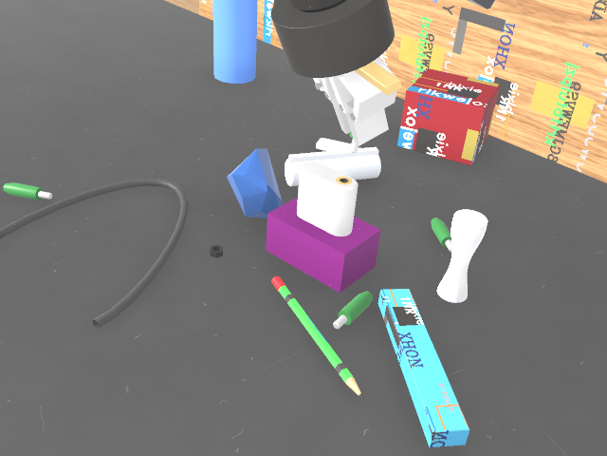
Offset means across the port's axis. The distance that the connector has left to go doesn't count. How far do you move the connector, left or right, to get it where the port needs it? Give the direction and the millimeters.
4 mm left
